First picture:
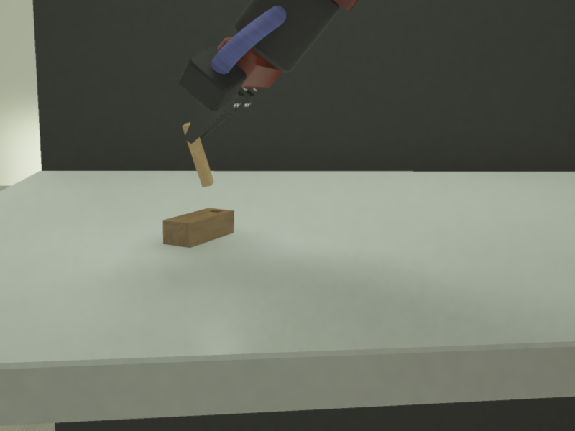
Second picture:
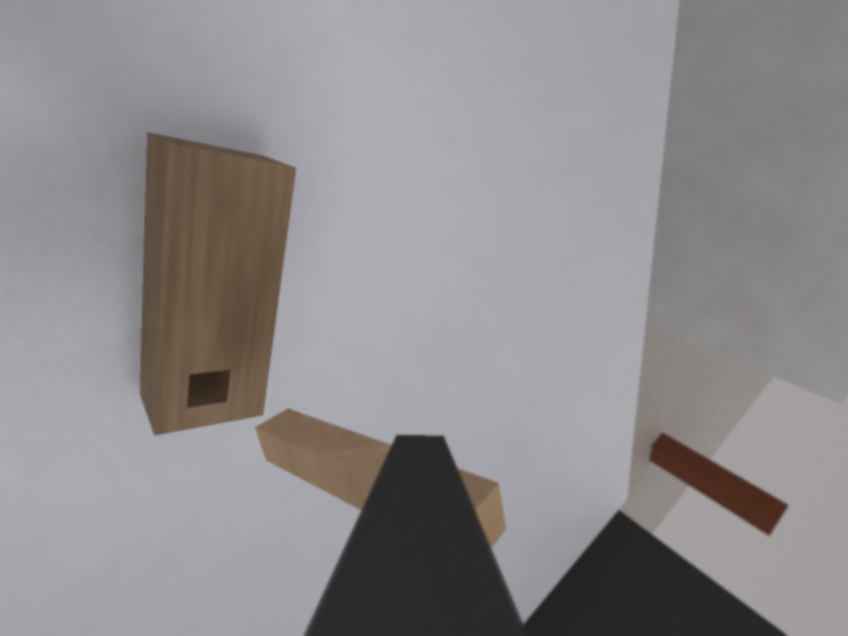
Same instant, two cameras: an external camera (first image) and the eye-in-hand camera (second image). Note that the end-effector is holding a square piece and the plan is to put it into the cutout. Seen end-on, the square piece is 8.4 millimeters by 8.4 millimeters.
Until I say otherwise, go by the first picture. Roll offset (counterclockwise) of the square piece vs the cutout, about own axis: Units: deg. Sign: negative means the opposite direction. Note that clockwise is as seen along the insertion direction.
16
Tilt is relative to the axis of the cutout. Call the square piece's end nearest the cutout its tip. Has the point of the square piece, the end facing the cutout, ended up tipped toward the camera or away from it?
Away from it
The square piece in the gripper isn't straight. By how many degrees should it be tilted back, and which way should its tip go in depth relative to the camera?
12°, tip toward the camera
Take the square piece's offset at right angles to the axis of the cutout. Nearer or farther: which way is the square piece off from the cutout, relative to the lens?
Farther
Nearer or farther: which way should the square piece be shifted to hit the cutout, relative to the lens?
Nearer
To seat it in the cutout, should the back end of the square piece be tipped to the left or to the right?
right
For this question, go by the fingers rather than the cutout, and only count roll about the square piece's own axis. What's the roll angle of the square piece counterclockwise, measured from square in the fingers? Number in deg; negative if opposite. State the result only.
-2
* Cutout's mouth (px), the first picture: (216, 211)
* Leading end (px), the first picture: (208, 184)
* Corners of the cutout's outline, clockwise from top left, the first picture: (208, 211), (214, 209), (223, 211), (217, 212)
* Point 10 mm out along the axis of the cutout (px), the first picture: (216, 199)
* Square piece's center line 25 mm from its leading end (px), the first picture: (199, 157)
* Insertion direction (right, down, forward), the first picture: [-0.02, 0.98, 0.19]
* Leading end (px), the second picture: (277, 433)
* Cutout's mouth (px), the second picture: (209, 388)
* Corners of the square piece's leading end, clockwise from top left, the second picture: (254, 427), (287, 408), (297, 440), (265, 460)
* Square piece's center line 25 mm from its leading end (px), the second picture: (349, 465)
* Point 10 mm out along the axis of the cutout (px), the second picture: (221, 410)
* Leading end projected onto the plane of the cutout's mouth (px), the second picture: (242, 384)
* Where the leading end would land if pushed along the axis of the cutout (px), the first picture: (208, 210)
